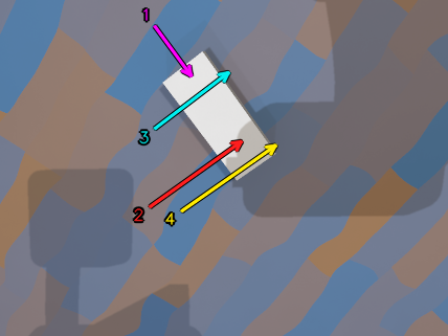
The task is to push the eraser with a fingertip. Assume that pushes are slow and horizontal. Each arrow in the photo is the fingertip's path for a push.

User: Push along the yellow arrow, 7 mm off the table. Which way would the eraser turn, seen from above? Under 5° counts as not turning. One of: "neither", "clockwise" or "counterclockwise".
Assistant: counterclockwise
